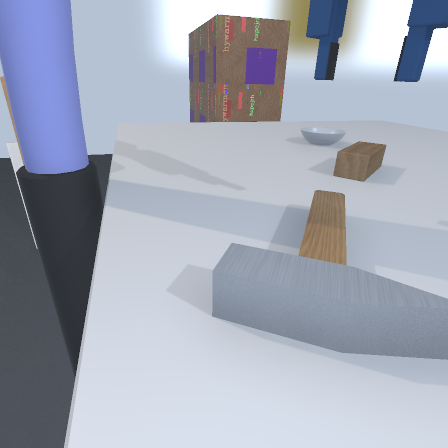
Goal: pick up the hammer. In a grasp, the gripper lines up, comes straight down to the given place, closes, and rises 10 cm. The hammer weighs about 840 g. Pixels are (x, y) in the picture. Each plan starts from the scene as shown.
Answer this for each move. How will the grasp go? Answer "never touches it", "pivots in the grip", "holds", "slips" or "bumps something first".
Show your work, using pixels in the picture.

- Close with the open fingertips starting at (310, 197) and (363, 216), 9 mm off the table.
Way in: clear.
The fingers overlap it by 15 mm from their tips.
They meet a corner or a slope.
That's too steep for friction to hold.
Answer: slips

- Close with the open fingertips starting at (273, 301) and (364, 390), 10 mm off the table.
Way in: a finger hits the hammer at (267, 271).
Answer: bumps something first
